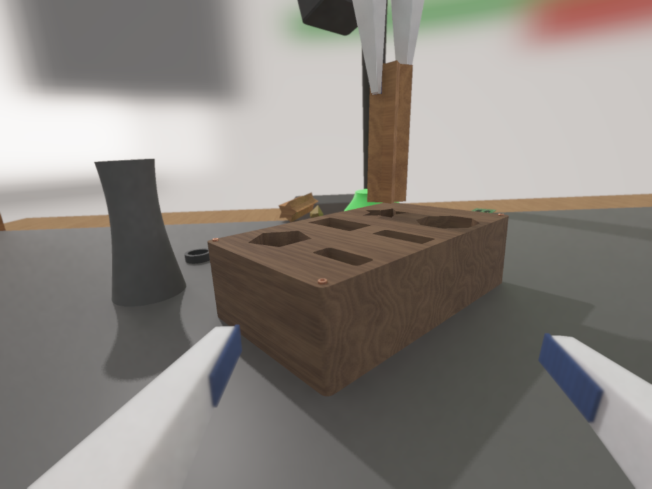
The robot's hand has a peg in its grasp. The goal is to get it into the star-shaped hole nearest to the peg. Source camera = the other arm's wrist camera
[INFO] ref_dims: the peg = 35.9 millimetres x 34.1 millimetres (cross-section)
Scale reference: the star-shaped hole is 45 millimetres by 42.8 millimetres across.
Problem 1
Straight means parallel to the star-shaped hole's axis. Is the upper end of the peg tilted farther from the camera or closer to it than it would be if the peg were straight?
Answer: farther

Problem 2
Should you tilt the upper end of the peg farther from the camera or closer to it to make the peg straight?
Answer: closer

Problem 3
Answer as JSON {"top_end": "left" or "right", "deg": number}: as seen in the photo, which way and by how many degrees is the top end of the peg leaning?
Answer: {"top_end": "right", "deg": 2}
